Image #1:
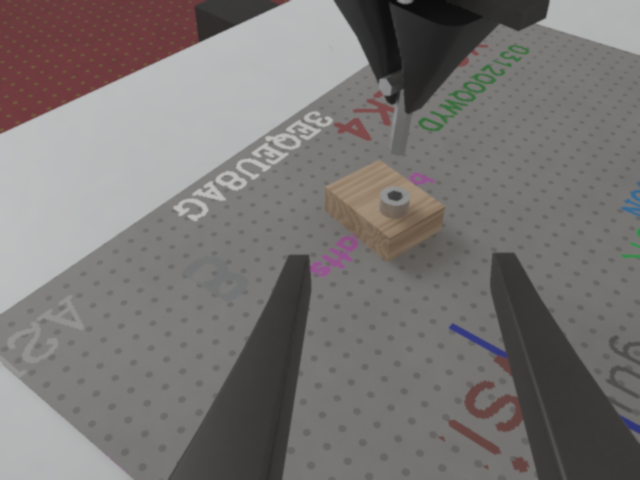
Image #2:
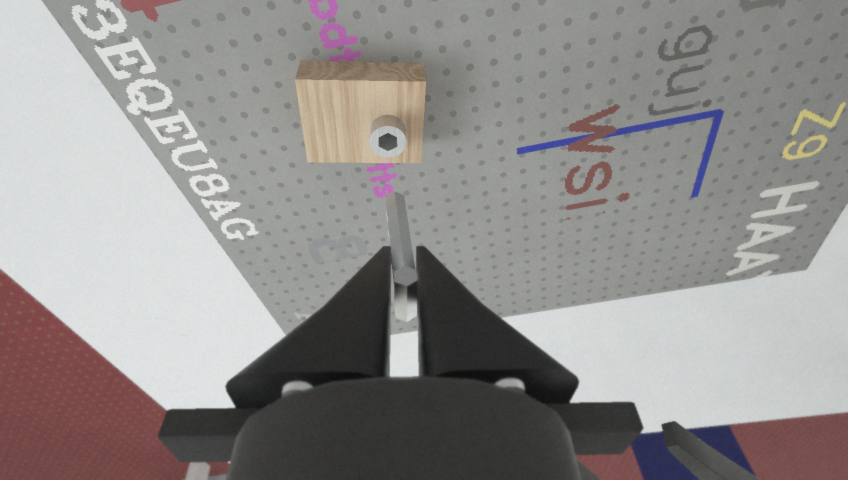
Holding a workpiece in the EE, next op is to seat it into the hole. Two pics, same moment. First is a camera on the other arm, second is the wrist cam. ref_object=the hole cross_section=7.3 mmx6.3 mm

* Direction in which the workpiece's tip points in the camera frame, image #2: [-0.12, -0.70, 0.70]
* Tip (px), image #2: [394, 198]
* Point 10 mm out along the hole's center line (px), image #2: [388, 159]
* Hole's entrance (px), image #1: [395, 195]
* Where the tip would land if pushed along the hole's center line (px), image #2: [393, 151]
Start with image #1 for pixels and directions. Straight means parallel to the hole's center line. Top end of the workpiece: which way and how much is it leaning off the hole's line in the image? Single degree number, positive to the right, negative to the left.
3°
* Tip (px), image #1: [396, 151]
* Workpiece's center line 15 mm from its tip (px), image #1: [402, 119]
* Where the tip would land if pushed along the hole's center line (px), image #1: [391, 201]
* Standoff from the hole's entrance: 25.2 mm
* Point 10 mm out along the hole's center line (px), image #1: [397, 176]
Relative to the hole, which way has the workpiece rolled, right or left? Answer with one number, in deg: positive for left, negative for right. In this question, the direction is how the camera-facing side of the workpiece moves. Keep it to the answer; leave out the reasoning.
-1
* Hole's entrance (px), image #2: [388, 142]
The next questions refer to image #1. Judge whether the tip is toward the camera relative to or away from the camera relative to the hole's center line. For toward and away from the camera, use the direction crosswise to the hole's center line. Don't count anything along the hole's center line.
Toward
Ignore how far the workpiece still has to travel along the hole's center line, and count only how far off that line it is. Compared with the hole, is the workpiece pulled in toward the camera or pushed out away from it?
Pulled in
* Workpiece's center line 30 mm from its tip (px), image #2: [404, 273]
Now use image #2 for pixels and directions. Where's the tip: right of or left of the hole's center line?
Right
